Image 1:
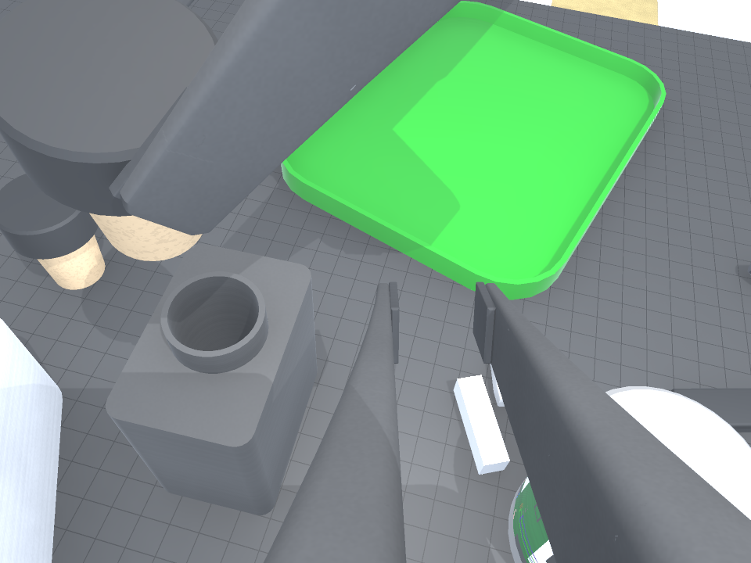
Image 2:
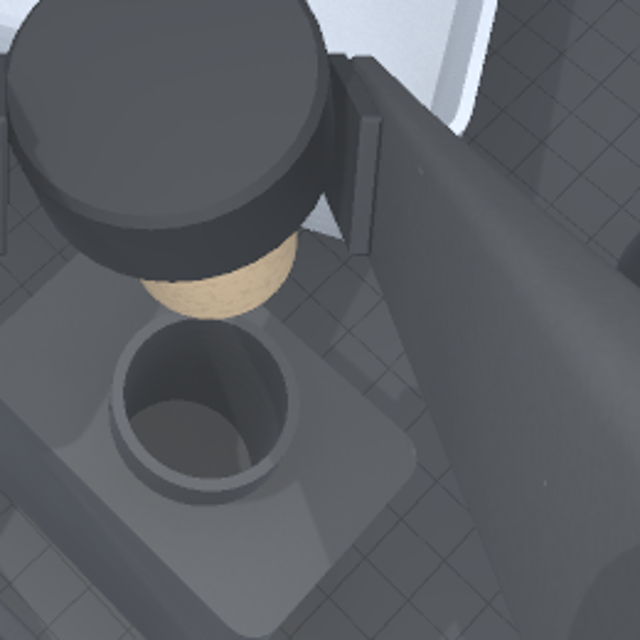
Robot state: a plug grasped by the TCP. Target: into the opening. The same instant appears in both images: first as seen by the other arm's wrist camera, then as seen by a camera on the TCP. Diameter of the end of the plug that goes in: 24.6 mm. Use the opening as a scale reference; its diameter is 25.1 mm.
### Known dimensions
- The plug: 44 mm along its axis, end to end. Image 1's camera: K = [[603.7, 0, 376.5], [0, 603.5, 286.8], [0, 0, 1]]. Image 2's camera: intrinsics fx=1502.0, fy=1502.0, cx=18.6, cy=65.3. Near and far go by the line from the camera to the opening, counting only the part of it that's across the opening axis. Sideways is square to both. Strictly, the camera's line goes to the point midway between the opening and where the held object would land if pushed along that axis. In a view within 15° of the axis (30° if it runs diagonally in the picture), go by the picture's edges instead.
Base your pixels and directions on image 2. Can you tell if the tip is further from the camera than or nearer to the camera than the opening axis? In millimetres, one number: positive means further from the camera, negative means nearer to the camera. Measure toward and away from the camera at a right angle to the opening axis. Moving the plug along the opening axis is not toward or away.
+4.9
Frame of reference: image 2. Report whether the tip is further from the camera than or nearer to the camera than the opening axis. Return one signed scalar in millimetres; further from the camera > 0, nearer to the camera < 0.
+4.9
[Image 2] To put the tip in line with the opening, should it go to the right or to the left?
Right
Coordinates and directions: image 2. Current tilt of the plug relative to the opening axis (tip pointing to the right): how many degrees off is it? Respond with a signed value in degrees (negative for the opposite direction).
+13
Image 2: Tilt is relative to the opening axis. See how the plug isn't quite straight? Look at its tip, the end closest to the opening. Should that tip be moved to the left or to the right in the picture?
Left
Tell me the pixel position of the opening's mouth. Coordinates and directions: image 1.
[213, 312]
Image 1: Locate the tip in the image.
[155, 216]
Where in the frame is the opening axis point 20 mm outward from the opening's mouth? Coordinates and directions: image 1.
[200, 268]
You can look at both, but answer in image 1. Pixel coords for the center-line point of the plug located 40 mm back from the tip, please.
[111, 82]
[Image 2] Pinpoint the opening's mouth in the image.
[205, 396]
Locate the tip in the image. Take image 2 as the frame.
[213, 240]
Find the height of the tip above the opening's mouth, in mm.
46.1 mm
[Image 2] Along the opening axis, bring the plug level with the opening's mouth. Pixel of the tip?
[181, 356]
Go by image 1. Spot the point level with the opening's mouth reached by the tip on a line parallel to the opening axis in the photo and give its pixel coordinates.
[197, 330]
